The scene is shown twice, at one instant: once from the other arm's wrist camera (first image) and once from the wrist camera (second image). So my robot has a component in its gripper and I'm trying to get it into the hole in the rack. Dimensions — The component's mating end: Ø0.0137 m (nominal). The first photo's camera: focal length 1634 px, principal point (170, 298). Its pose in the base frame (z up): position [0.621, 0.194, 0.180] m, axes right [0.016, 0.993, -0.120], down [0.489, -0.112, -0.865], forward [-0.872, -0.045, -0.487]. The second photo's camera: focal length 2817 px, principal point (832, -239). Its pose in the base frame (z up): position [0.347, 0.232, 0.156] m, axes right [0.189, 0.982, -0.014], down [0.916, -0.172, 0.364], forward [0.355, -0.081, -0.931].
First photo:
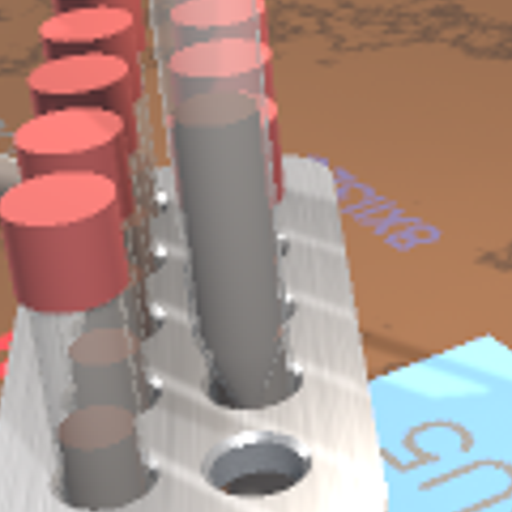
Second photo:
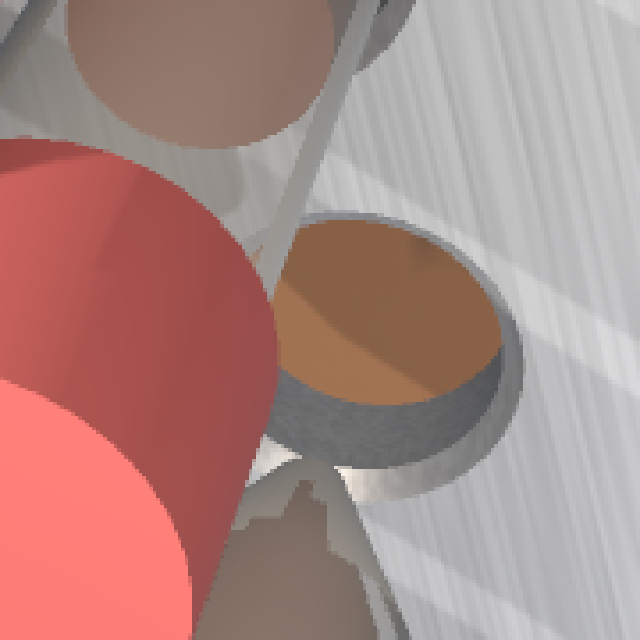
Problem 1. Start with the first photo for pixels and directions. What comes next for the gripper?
It's lined up and straight, so push it straight in.
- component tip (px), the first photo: (248, 402)
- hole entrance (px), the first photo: (256, 463)
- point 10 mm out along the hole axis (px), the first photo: (250, 407)
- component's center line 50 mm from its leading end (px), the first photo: (212, 86)
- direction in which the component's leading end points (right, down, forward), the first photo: [0.12, 0.87, 0.49]
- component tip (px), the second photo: (308, 487)
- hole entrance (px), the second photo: (353, 360)
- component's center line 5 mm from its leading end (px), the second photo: (287, 556)
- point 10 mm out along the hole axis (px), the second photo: (316, 482)
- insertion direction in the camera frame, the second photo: [0.01, -0.36, 0.93]
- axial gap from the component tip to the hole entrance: 10.8 mm
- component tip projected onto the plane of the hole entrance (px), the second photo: (349, 355)
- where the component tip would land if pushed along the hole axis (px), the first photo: (255, 462)
